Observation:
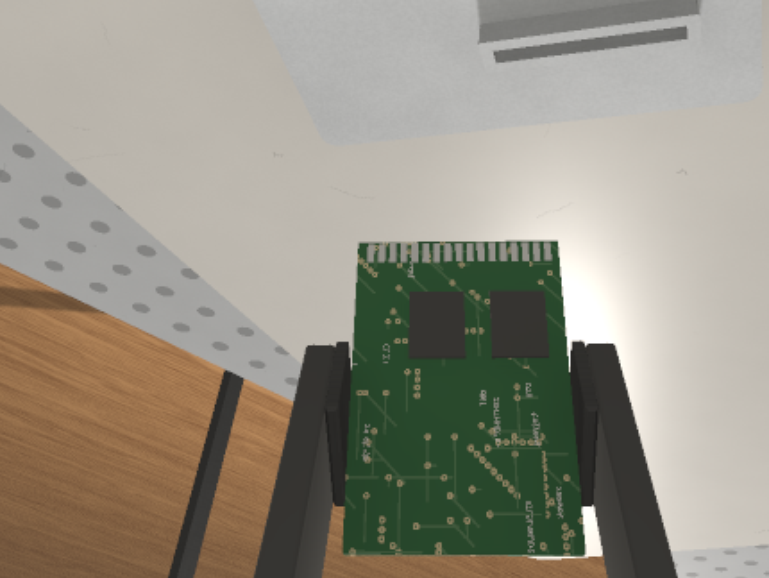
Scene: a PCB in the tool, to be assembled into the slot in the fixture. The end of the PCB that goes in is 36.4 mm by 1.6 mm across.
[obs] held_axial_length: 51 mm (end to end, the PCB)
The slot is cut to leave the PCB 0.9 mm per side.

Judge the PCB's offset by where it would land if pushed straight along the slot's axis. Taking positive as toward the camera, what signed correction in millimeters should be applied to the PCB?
+14.3 mm
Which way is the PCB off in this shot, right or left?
It's off to the left.
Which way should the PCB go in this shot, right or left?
It should go right.
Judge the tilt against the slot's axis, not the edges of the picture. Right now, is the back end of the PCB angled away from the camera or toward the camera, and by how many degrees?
Away from the camera, 10 degrees
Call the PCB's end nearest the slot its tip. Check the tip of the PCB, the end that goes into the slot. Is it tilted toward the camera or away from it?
Toward the camera
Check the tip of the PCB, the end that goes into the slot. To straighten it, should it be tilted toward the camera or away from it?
Away from it
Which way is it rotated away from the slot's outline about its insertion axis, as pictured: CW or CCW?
CW
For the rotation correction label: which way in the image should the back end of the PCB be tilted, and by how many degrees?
Left, 4°
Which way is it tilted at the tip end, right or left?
left
